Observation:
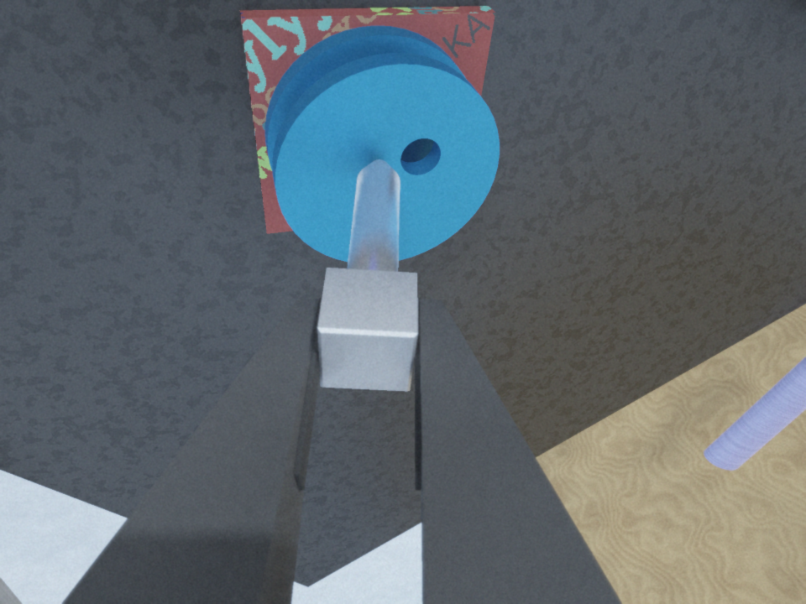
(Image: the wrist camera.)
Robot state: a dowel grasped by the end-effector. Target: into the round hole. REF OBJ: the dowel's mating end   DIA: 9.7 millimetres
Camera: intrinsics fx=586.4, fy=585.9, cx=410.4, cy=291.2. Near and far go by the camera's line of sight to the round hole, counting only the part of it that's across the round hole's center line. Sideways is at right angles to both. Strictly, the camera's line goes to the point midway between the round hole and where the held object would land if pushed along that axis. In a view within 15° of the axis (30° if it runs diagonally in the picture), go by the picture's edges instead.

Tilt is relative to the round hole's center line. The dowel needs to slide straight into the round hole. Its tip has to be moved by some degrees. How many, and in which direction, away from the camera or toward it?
6.1 degrees, toward the camera.
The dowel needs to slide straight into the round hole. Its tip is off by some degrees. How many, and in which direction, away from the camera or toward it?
6.1 degrees, away from the camera.
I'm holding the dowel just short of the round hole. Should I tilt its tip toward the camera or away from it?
Toward the camera.
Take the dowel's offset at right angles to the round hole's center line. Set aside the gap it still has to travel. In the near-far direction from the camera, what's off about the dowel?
It's too near the camera.
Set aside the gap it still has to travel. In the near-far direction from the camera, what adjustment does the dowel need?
Move it farther from the camera.
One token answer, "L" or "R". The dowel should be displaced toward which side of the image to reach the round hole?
R
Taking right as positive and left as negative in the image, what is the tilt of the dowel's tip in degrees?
15.0°
